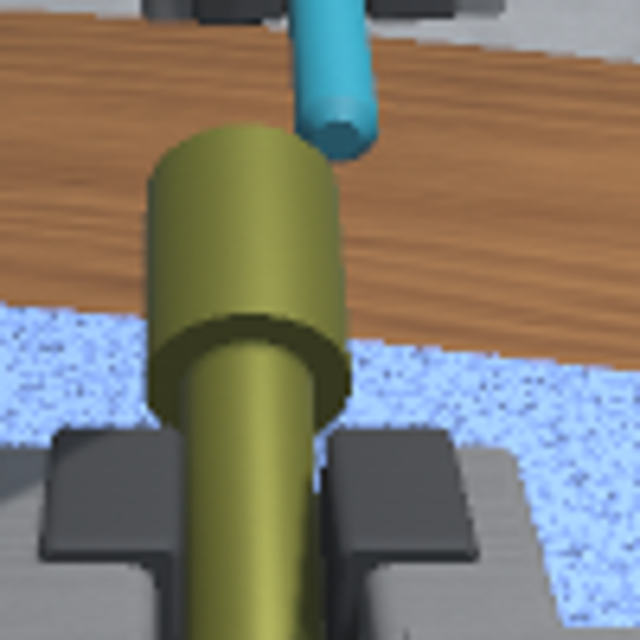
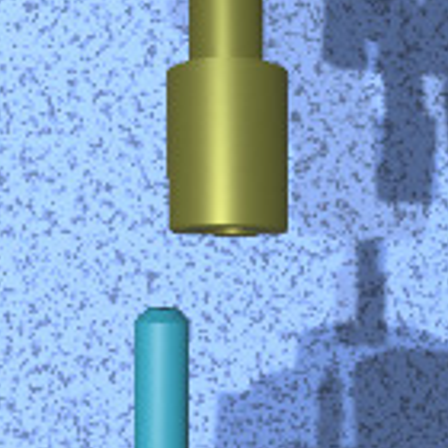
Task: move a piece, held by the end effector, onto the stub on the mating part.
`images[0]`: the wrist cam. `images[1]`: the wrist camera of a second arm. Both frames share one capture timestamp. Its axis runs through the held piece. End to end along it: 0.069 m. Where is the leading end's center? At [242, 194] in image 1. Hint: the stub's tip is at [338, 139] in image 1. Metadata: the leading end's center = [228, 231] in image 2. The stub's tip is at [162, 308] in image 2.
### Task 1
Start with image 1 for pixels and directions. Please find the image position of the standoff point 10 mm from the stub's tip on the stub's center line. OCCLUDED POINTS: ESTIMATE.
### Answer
[344, 213]

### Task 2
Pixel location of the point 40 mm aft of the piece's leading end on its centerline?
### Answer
[253, 618]

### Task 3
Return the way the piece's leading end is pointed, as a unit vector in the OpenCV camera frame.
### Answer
[0.02, -0.79, 0.61]

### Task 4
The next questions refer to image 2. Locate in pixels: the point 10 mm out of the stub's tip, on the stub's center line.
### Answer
[162, 227]

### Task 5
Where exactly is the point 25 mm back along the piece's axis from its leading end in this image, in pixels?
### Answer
[226, 33]

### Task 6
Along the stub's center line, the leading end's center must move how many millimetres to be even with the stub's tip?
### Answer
9.6 mm

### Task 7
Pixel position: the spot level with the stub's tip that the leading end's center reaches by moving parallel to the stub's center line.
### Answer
[227, 310]

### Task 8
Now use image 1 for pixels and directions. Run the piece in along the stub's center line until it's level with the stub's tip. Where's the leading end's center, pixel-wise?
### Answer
[240, 124]

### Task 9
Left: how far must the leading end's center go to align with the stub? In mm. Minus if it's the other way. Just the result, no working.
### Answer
-7.8

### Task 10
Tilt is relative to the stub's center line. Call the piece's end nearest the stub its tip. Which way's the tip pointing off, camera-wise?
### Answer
Toward the camera.

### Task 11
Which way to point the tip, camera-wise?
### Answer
Away from the camera.

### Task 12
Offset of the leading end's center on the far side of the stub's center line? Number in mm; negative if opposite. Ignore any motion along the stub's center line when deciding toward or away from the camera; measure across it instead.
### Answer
-2.0

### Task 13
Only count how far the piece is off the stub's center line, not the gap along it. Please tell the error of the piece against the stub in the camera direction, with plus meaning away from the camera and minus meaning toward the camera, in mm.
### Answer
-2.0 mm
